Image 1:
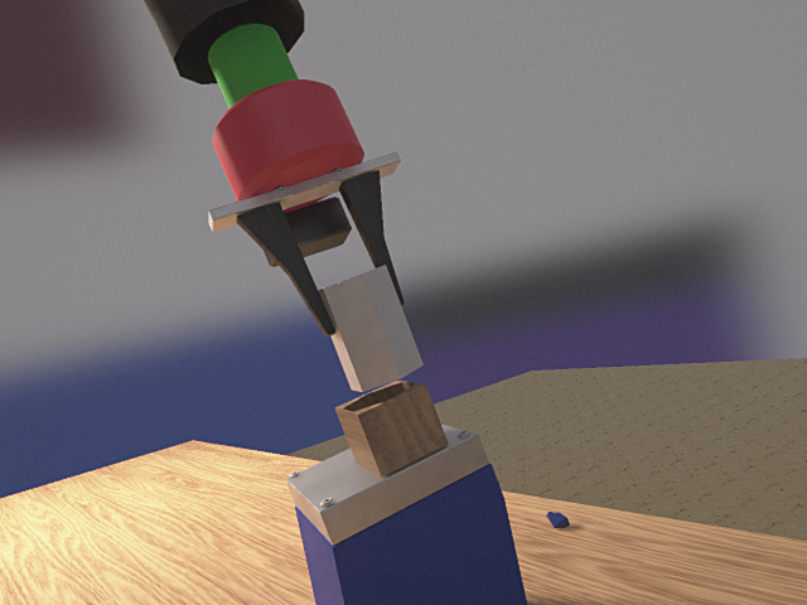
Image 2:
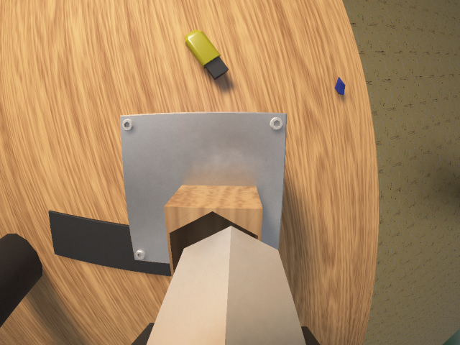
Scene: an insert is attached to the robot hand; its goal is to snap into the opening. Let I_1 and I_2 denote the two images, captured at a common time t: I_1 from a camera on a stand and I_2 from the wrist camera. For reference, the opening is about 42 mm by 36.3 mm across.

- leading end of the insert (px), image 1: (387, 377)
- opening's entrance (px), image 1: (378, 396)
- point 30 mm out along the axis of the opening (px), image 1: (358, 343)
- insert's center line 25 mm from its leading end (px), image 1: (370, 333)
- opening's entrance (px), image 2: (213, 256)
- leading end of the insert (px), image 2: (230, 272)
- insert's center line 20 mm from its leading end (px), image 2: (229, 306)
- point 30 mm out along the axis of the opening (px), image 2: (205, 305)
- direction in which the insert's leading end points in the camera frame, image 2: [0.03, -0.21, 0.98]
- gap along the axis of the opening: 8 mm
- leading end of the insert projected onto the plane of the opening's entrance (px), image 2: (231, 261)
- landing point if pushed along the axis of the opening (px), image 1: (392, 391)

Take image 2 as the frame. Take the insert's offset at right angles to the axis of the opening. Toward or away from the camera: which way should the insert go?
Toward the camera

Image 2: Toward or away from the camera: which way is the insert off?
Away from the camera

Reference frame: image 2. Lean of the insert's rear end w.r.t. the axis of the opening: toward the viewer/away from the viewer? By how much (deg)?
0°
